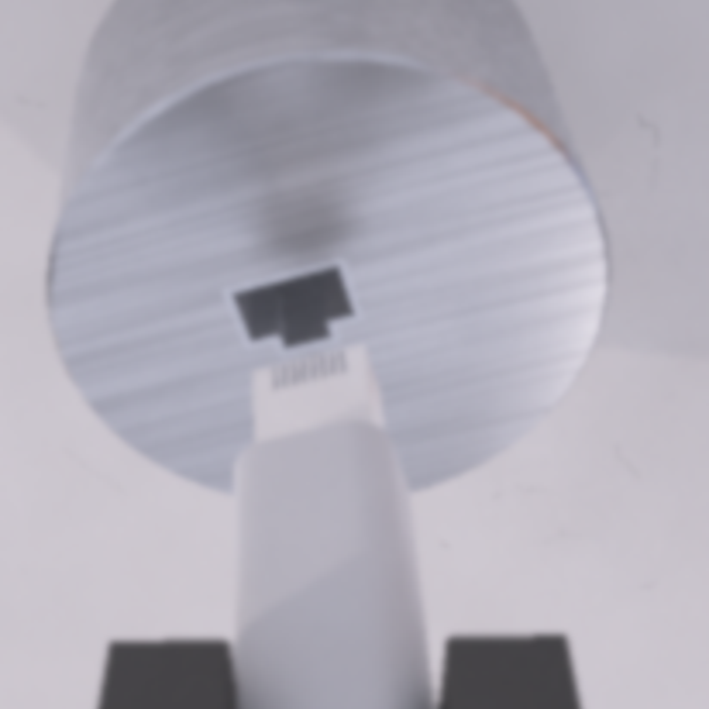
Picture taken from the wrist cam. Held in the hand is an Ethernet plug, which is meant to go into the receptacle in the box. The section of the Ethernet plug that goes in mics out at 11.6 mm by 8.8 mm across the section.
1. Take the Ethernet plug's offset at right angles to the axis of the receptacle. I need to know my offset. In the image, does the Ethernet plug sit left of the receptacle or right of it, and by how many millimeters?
Right of it, 1.8 mm
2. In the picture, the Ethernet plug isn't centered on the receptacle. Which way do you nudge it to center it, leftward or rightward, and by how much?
Leftward, 1.8 mm
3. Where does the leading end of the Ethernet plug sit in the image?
[317, 379]
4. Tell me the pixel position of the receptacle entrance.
[293, 304]
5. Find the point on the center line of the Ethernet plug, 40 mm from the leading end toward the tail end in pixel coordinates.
[336, 690]
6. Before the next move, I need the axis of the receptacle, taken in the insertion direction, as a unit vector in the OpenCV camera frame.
[-0.04, -0.73, 0.68]
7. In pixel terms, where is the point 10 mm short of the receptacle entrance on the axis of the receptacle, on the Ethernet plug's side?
[297, 360]
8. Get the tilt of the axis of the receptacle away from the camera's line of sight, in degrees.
37°
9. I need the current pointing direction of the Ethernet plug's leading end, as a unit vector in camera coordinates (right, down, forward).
[-0.03, -0.73, 0.68]
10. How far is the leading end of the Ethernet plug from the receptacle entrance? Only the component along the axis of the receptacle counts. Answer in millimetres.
14.3 mm
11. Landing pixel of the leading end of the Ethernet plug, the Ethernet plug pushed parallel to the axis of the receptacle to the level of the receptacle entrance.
[310, 297]
